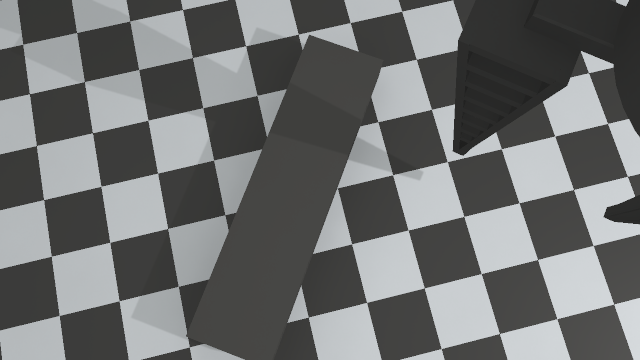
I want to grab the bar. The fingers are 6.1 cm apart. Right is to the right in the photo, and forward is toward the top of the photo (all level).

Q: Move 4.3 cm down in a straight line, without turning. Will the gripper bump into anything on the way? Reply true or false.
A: false
